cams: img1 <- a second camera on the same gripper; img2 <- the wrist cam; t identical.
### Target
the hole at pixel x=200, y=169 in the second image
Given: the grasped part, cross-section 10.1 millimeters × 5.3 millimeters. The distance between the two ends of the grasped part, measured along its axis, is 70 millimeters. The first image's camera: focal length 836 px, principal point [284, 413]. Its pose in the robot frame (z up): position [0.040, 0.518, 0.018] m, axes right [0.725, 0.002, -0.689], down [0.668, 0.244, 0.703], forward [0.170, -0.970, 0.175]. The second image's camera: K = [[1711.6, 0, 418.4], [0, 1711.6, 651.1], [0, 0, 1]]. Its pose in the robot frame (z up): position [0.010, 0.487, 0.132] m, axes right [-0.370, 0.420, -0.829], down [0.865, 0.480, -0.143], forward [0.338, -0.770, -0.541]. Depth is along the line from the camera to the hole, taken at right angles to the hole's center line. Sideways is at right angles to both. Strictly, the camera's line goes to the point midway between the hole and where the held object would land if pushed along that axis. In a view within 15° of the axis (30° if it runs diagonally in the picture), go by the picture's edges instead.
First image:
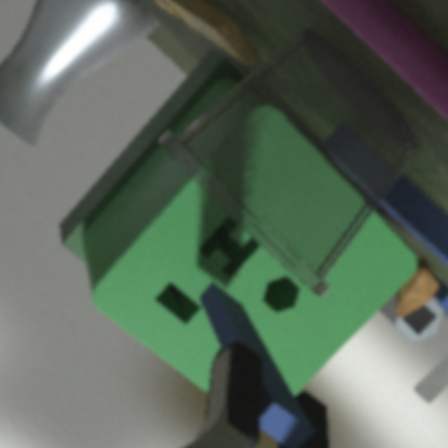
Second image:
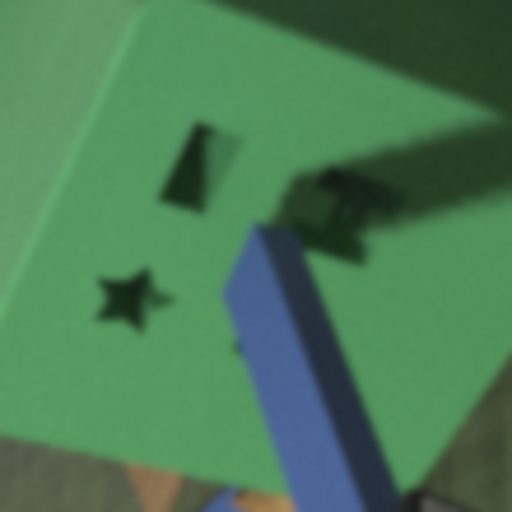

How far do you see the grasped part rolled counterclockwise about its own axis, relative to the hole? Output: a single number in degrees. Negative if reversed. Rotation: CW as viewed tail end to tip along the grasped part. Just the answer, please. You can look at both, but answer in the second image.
+3.3
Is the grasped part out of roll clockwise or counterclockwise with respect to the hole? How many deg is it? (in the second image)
3.3° counterclockwise
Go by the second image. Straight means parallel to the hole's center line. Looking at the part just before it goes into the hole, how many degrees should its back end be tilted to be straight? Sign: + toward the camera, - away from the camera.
-1.7°
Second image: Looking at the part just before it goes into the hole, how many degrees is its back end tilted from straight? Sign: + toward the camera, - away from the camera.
+1.7°
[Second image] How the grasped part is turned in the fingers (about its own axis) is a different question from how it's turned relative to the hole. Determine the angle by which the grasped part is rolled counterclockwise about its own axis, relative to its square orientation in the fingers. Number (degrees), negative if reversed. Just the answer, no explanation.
0.0
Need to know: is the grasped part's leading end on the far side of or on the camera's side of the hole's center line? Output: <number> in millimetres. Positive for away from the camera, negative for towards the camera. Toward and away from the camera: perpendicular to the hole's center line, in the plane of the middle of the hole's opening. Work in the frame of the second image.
+9.7
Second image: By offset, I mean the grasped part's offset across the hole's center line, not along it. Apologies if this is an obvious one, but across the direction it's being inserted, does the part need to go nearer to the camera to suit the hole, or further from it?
nearer
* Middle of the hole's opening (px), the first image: [178, 303]
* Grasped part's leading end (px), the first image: [220, 300]
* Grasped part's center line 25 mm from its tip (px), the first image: [239, 337]
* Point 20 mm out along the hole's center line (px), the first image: [191, 333]
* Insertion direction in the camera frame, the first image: [-0.26, -0.46, 0.85]
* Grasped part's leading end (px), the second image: [258, 262]
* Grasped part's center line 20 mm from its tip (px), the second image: [299, 371]
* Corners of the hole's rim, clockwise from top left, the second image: [196, 120], [246, 138], [205, 216], [155, 200]
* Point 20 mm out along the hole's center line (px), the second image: [235, 280]
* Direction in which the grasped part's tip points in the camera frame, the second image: [-0.28, -0.73, 0.62]
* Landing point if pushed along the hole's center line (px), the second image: [247, 227]
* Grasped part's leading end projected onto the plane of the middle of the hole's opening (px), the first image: [215, 291]
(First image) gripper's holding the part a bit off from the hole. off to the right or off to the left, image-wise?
to the right
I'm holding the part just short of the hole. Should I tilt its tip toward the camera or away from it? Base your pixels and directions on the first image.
Toward the camera.
